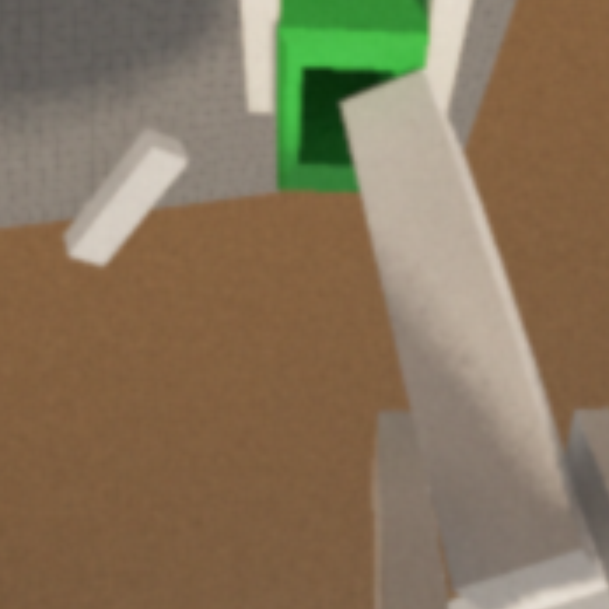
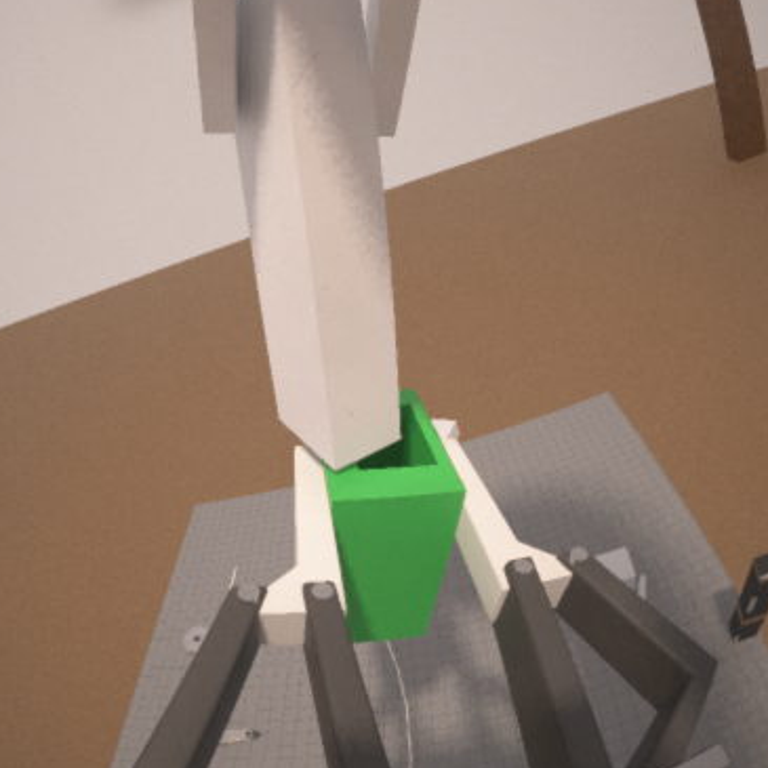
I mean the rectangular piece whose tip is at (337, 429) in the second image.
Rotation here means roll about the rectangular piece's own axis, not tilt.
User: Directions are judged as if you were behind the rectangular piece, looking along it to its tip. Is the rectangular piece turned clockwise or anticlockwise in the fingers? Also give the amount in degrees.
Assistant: 25° anticlockwise
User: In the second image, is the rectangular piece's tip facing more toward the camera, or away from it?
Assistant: Away
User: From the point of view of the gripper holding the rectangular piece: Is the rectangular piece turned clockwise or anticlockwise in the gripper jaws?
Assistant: Anticlockwise
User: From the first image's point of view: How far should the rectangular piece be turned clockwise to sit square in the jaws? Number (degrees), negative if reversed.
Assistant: 25
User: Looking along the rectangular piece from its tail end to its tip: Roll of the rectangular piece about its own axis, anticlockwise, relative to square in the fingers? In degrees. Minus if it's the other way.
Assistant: 25
